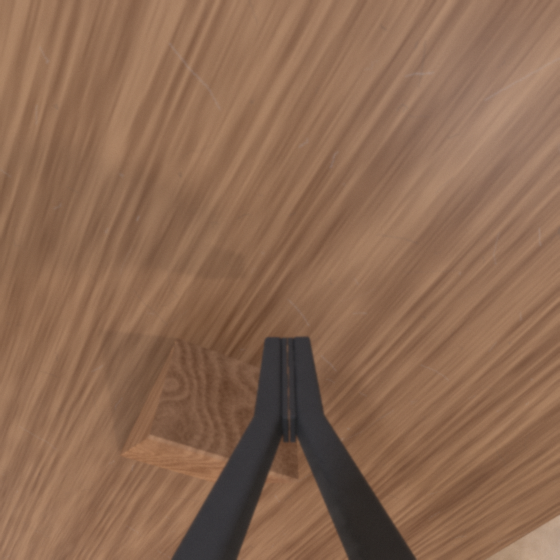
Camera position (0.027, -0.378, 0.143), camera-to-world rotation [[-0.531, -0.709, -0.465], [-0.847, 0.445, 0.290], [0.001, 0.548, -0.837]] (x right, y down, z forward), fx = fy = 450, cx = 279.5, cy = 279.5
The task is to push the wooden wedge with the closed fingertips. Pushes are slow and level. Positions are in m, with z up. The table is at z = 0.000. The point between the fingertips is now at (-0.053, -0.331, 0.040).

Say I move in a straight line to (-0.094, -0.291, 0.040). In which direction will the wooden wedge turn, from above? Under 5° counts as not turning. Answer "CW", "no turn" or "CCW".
CW

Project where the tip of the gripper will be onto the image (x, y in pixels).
(252, 460)

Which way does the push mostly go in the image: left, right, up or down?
down

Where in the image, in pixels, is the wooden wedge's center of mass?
(207, 431)

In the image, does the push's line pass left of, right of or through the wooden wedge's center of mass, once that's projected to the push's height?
Right of it
